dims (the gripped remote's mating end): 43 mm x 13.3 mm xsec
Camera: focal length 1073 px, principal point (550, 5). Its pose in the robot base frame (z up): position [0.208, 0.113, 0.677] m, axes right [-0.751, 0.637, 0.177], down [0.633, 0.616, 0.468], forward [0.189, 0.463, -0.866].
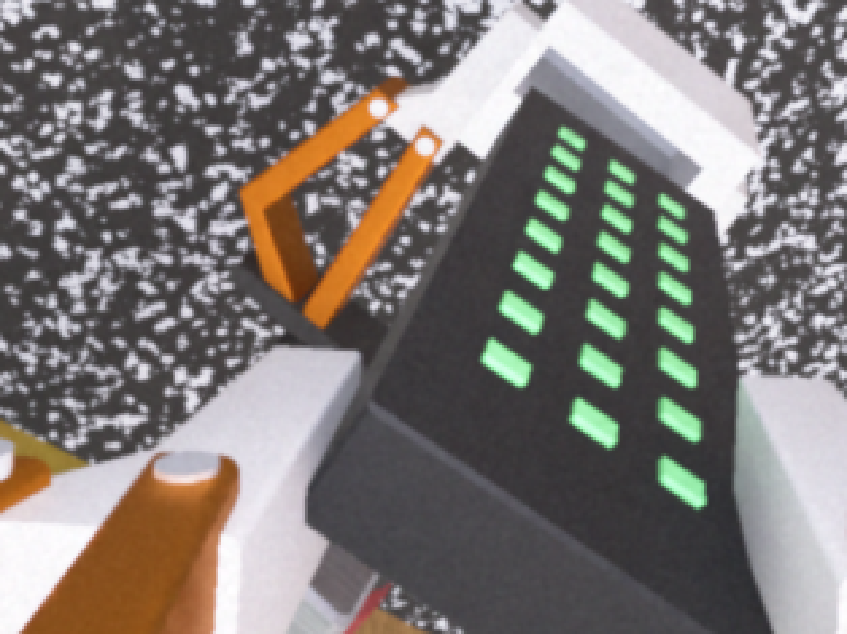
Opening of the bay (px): (607, 130)
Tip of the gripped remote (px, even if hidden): (604, 173)
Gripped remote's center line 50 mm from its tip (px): (587, 275)
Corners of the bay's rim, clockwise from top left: (549, 44), (704, 168), (664, 215), (511, 92)
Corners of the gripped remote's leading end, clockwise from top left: (532, 88), (710, 209), (675, 258), (498, 138)
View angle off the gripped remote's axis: 17.7 degrees
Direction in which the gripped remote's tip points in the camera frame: [0.10, -0.15, 0.98]
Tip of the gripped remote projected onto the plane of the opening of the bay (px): (615, 137)
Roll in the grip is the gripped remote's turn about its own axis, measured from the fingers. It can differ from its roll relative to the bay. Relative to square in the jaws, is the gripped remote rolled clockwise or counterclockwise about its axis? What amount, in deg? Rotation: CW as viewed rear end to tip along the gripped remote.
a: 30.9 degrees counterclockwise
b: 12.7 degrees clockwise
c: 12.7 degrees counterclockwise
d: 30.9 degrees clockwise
d
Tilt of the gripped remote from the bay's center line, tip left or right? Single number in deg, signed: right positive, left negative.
-2.4
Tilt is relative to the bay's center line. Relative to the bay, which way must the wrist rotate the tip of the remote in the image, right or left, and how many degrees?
Right, 2.4 degrees
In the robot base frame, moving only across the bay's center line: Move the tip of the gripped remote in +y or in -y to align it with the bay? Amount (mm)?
-y, 2 mm
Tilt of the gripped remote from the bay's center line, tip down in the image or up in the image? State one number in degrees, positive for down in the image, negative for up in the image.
-1.3
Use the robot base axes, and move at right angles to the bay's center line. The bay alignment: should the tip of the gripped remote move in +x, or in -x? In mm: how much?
0 mm
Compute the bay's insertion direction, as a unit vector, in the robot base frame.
[0.00, 0.47, -0.88]
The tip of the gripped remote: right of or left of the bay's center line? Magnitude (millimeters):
Right, 2 mm
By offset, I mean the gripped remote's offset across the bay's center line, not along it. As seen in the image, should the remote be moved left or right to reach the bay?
Left
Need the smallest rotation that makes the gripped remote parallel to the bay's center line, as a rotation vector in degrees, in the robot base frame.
[3, 1, 0]
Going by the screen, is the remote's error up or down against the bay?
The error is down on the screen.
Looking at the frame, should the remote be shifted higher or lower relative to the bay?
Higher
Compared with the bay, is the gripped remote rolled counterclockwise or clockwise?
Counterclockwise
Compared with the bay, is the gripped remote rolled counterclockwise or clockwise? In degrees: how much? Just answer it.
Counterclockwise, 4.0 degrees
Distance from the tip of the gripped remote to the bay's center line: 3 mm
